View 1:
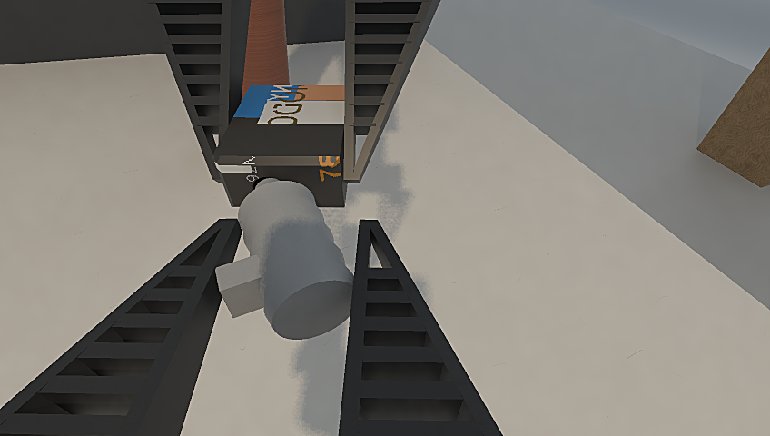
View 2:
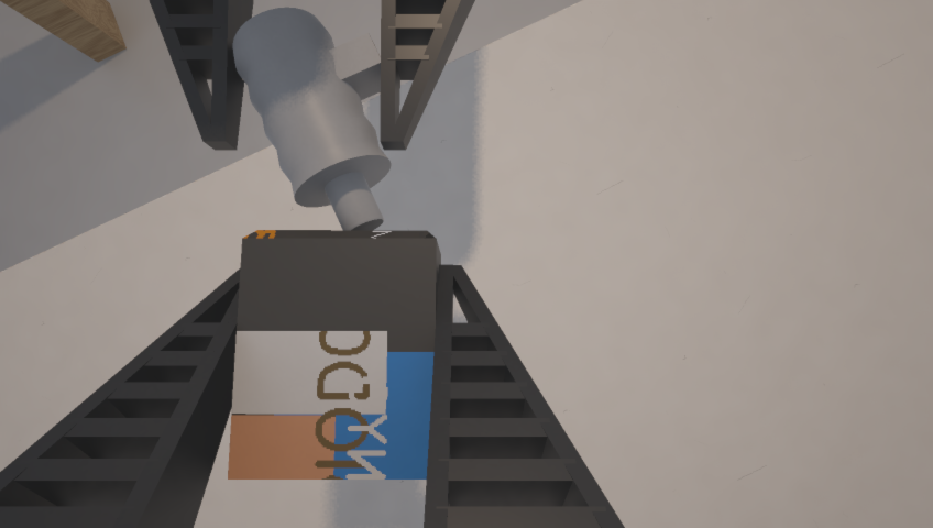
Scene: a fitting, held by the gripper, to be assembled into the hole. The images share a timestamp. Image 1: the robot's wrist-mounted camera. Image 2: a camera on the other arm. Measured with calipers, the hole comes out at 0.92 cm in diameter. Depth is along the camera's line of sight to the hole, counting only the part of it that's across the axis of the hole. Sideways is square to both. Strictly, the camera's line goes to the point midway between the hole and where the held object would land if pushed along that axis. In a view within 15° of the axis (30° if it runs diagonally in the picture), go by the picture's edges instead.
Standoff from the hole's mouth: 1.9 mm
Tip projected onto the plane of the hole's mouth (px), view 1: (270, 185)
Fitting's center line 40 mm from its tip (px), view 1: (309, 292)
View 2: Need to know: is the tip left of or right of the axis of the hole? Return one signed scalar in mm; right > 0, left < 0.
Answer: -1.2
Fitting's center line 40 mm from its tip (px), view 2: (289, 64)
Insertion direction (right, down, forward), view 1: [0.02, -0.71, 0.71]
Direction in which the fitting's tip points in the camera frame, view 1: [-0.41, -0.64, 0.65]
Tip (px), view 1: (269, 189)
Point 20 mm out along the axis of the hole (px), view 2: (373, 147)
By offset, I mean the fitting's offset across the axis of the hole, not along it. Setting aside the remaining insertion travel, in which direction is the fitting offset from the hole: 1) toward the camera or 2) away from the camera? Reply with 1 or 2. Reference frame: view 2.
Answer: 1
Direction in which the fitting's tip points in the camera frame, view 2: [0.43, 0.90, -0.11]
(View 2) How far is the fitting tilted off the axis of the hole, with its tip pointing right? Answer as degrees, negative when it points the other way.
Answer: +25
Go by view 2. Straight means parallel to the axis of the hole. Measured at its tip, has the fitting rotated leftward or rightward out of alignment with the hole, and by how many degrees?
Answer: Rightward, 25°
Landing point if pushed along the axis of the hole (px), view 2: (365, 237)
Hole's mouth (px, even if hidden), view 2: (370, 238)
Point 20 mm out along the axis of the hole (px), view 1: (252, 238)
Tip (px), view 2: (365, 228)
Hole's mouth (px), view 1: (268, 189)
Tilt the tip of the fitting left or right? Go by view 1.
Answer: Right
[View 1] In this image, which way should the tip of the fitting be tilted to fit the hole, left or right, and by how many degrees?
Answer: Right, 23 degrees
